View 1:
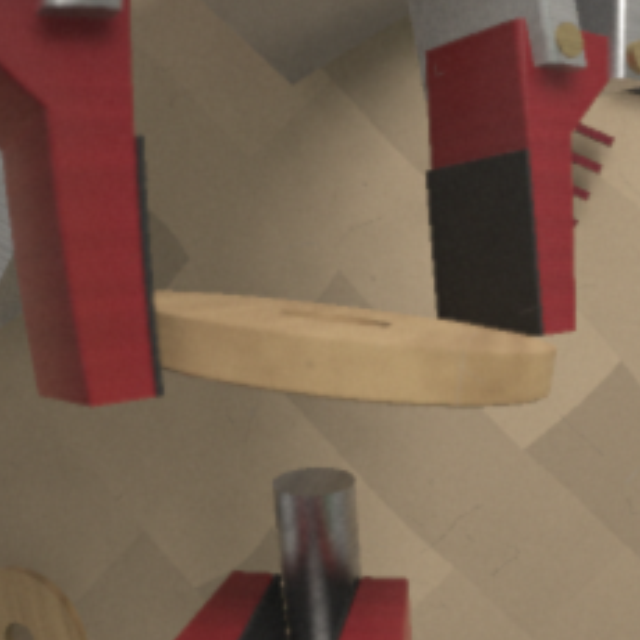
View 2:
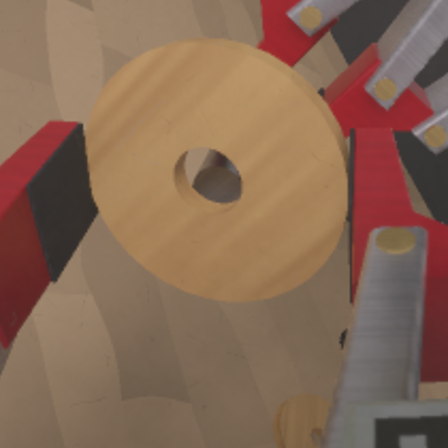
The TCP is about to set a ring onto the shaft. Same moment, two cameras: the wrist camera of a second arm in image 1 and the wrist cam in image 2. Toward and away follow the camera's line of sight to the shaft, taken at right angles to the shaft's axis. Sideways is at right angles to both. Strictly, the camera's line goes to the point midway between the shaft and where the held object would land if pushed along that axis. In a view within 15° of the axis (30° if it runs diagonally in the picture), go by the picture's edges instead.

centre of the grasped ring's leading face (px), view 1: (331, 363)
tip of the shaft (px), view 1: (313, 481)
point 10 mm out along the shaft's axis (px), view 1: (308, 403)
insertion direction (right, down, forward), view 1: [0.00, 0.98, 0.19]
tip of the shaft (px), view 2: (217, 189)
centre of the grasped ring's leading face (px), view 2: (217, 171)
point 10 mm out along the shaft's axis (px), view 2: (208, 211)
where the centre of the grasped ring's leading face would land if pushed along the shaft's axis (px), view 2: (233, 137)
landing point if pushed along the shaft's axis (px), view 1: (339, 515)
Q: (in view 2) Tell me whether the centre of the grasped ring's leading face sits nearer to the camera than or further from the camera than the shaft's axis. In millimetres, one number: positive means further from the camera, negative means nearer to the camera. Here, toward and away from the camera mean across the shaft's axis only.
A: -12
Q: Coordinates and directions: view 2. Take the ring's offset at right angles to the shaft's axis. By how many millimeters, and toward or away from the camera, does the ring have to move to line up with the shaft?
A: 12 mm away from the camera.
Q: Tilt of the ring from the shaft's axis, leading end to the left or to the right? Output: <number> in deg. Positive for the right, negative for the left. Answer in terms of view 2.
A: 10
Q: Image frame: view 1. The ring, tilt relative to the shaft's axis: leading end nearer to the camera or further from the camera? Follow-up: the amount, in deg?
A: 5 degrees nearer
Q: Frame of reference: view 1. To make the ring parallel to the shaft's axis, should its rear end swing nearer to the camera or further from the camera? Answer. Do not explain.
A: nearer
